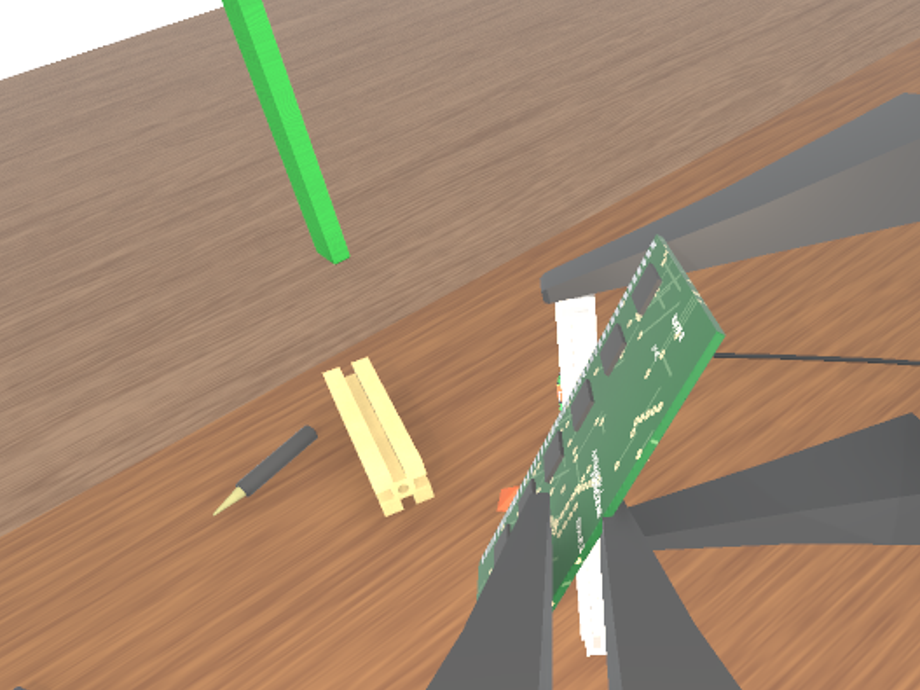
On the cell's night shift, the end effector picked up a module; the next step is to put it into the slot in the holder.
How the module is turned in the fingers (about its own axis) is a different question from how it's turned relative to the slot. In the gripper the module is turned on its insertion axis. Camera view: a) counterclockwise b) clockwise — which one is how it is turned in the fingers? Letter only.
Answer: b

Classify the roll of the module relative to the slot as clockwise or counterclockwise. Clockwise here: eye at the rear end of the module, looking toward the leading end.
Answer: clockwise

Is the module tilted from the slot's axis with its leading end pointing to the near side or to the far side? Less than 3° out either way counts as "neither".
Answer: neither

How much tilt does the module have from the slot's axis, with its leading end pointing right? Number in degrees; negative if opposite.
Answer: -3

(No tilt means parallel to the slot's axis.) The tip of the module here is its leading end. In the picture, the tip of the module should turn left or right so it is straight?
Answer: right

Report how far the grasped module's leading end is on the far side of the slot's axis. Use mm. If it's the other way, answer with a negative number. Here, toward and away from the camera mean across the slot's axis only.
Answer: -25.3

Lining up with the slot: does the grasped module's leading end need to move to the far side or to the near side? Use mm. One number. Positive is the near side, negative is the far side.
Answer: -25.3
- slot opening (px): (588, 507)
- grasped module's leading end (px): (560, 418)
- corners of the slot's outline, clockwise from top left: (571, 332), (581, 331), (601, 645), (592, 645)
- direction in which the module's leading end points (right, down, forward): [-0.06, -0.55, 0.83]

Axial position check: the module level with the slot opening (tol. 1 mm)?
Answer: yes
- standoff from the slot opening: 0.7 mm
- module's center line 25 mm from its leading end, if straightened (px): (559, 465)
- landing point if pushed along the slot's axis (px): (560, 417)
